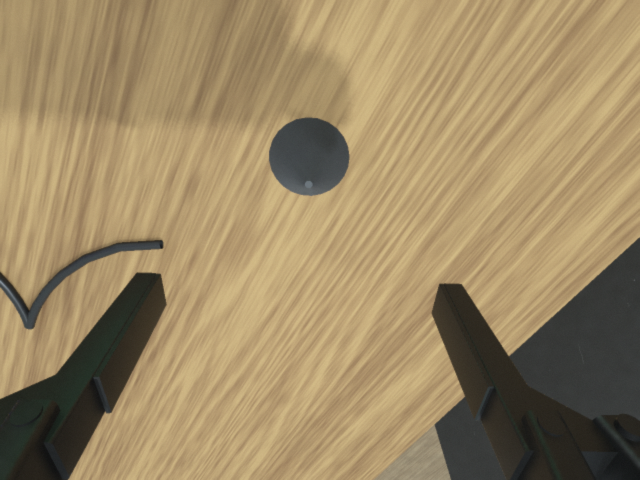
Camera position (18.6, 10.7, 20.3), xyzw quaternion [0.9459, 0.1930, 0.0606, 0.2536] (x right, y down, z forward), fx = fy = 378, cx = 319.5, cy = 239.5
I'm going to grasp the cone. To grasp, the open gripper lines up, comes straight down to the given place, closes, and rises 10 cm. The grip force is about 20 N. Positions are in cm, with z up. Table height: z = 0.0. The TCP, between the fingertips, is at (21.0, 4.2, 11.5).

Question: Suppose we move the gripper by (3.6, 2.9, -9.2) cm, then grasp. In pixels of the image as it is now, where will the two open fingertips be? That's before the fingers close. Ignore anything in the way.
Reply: (317, 150) and (477, 158)

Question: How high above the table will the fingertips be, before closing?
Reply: 2.3 cm

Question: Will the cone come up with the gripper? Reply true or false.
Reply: false
